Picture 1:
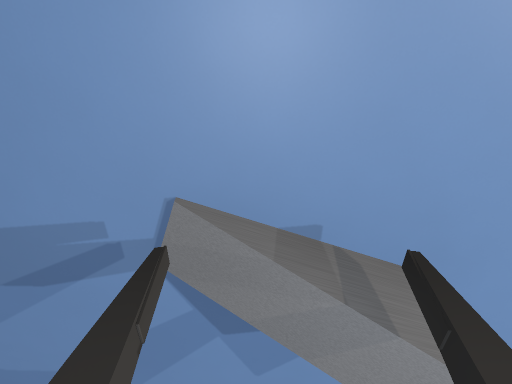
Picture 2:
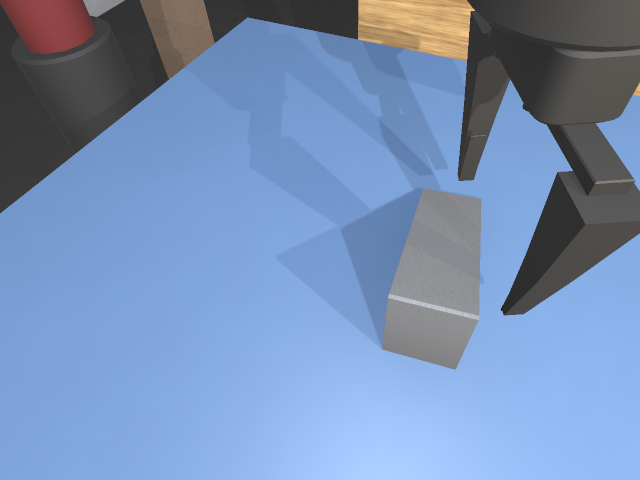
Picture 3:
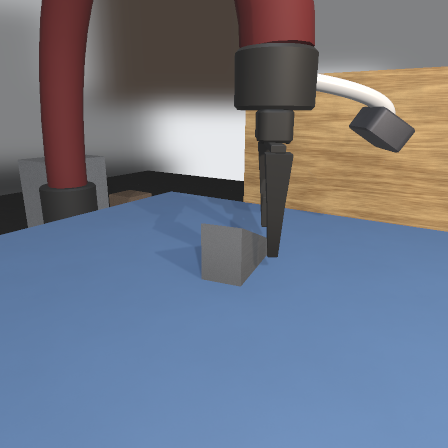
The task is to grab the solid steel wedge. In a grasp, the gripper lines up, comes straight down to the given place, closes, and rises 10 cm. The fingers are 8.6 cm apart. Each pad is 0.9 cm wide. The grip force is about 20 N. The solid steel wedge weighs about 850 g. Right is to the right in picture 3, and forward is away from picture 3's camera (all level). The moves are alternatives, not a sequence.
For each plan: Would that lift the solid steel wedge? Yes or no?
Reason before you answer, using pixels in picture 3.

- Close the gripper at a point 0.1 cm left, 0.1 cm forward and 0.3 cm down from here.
Open fingertips: (270, 259) and (263, 229)
Their height above the table: 1.6 cm
Way in: clear.
The fingers overlap it by 0.9 cm from their tips.
They meet a corner or a slope.
That's too steep for friction to hold.
Answer: No

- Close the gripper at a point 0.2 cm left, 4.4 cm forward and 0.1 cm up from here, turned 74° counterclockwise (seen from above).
Open fingertips: (224, 222) and (302, 229)
Their height above the table: 2.0 cm
Way in: clear.
Between the pads: nothing. They close 1.3 cm short of it.
Answer: No

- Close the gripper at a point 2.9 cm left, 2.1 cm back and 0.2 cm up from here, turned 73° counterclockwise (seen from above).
Open fingertips: (196, 239) and (286, 250)
Their height above the table: 2.1 cm
Way in: clear.
The fingers overlap it by 1.5 cm from their tips.
Width at the pads: 3.6 cm
Once gripped, the pads press on it head-on.
Weight: about 850 g
Center of mass: (237, 248), 0.2 cm horizontally from the middle of where it's gripped
The pads can hold that.
Answer: Yes

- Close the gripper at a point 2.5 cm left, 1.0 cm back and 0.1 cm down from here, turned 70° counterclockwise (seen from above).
Open fingertips: (201, 238) and (287, 250)
Their height above the table: 1.8 cm
Way in: clear.
The fingers overlap it by 1.3 cm from their tips.
Width at the pads: 3.5 cm
Once gripped, the pads press on it head-on.
Weight: about 850 g
Center of mass: (237, 248), 1.0 cm horizontally from the middle of where it's gripped
The pads can hold that.
Answer: Yes

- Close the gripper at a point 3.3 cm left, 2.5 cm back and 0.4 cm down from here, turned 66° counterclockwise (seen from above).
Open fingertips: (194, 245) and (280, 260)
Their height above the table: 1.6 cm
Way in: clear.
The fingers overlap it by 2.4 cm from their tips.
Width at the pads: 3.5 cm
Once gripped, the pads press on it head-on.
Weight: about 850 g
Center of mass: (237, 248), 0.7 cm horizontally from the middle of where it's gripped
The pads can hold that.
Answer: Yes

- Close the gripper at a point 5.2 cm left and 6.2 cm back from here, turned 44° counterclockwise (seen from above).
Open fingertips: (181, 249) and (250, 281)
Their height above the table: 2.0 cm
Way in: clear.
The fingers overlap it by 3.0 cm from their tips.
They meet a corner or a slope.
That's too steep for friction to hold.
Answer: No
